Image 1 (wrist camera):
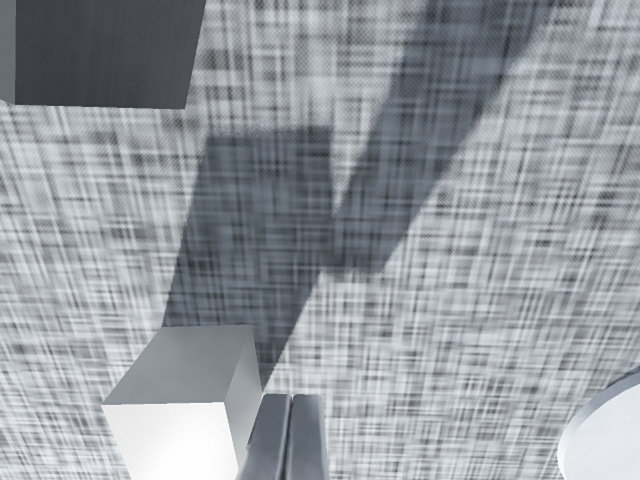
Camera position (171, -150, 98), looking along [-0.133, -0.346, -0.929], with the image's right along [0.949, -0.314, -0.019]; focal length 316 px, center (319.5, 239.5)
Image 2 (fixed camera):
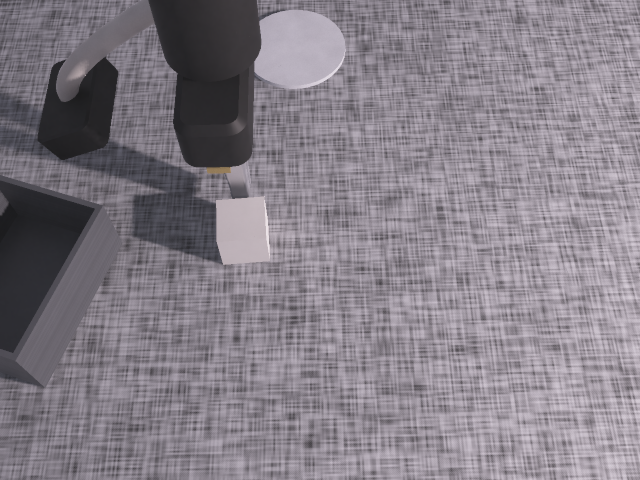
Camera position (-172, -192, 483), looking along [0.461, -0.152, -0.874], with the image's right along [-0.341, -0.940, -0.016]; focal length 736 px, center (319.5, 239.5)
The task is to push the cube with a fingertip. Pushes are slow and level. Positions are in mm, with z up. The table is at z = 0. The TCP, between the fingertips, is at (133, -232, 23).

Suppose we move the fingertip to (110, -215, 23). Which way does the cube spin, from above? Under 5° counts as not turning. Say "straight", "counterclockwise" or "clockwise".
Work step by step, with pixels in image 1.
The push goes from (292, 409) to (207, 388).
In image 1, it goes mostly left.
The center of mass is at (197, 398). Projected to the push's height, it's at (191, 412).
The push's line passes above the center of mass.
Pushing left, above the center of mass, turns it counterclockwise.
Answer: counterclockwise
